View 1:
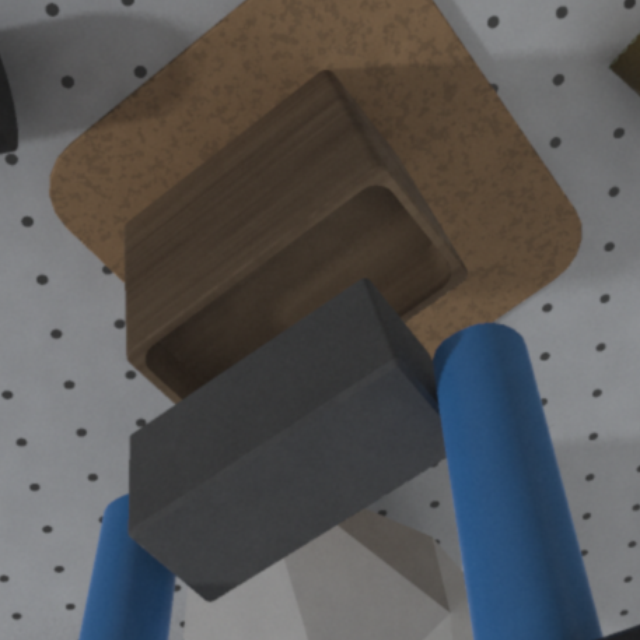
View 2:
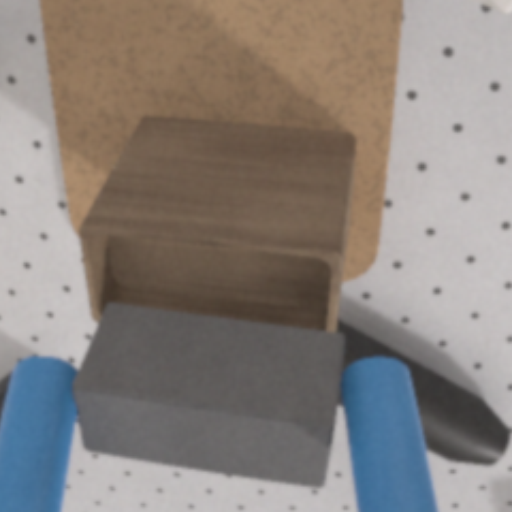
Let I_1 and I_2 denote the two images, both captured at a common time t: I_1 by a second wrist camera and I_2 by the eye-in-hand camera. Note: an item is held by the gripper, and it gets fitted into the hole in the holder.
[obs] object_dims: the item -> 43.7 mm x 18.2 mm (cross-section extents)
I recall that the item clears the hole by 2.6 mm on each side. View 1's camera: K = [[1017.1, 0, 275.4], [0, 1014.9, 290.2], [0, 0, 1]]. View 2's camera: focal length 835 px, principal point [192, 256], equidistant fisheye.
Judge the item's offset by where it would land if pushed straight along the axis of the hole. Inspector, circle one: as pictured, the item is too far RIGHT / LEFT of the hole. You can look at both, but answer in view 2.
Right
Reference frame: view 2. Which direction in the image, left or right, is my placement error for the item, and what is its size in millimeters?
Right, 6.4 mm
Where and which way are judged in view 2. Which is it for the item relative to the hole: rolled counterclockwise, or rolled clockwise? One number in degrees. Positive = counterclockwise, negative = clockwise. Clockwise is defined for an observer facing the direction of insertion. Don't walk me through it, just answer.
-1
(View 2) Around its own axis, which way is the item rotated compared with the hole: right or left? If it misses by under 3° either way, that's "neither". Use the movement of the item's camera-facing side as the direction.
neither
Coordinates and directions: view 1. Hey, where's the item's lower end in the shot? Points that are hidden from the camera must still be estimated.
[278, 394]
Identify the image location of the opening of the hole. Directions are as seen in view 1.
[298, 316]
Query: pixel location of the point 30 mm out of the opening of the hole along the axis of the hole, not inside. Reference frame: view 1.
[332, 432]
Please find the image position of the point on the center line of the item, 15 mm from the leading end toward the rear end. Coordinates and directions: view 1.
[291, 458]
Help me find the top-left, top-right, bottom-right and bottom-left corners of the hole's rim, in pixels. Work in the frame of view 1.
[136, 357], [380, 176], [459, 276], [226, 439]
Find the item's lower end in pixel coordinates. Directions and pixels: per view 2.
[224, 350]
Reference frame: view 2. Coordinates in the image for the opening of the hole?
[207, 291]
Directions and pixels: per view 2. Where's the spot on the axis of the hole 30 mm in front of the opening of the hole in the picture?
[171, 401]
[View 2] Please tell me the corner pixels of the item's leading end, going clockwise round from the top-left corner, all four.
[111, 302], [341, 333], [332, 395], [118, 365]
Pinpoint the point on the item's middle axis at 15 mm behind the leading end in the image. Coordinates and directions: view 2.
[208, 411]
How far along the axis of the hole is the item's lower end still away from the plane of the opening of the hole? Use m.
0.0155 m
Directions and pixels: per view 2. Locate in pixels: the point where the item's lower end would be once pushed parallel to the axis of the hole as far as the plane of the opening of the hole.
[239, 296]
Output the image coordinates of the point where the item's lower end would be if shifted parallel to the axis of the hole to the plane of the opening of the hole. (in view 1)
[265, 338]
